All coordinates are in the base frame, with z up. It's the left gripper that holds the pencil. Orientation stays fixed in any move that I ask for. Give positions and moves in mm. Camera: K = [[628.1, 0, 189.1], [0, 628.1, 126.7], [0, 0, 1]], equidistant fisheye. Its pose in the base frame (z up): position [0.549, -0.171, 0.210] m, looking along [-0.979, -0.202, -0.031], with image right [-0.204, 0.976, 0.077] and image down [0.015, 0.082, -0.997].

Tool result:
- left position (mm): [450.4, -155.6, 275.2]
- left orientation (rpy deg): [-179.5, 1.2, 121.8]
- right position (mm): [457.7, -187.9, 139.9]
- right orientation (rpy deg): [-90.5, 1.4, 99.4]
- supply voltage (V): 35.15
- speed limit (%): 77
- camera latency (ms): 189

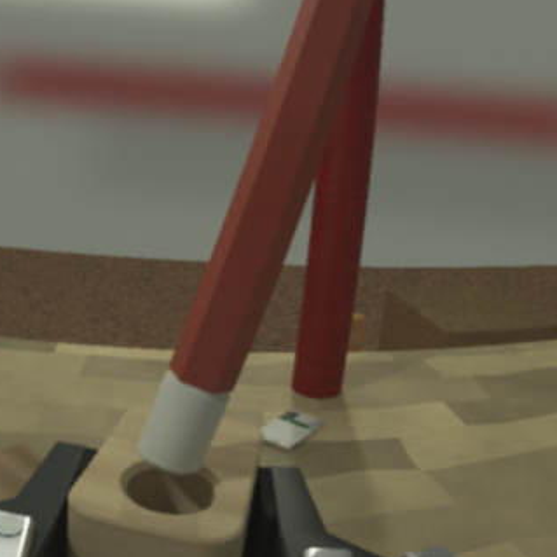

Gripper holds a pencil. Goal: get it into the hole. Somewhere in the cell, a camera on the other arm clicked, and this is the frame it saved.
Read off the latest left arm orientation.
[-179.5, 1.2, 121.8]
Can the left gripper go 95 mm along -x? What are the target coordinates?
[355.4, -155.6, 275.2]
